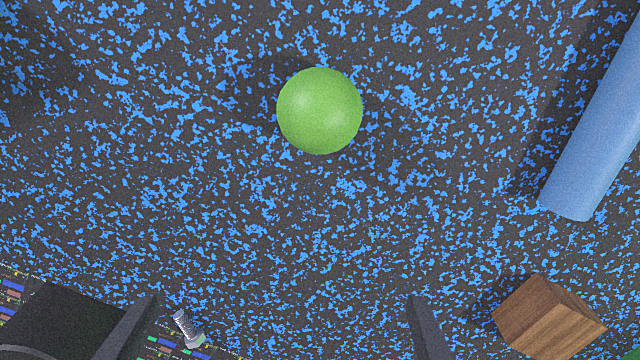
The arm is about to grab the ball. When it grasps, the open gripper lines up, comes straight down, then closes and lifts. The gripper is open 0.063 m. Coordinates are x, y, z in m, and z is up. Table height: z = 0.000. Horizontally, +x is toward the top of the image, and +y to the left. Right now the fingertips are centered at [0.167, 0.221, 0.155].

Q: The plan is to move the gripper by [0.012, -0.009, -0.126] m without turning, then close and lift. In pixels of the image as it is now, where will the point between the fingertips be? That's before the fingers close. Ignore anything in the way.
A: [319, 114]

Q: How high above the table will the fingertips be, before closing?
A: 0.029 m

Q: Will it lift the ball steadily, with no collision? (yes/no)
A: yes
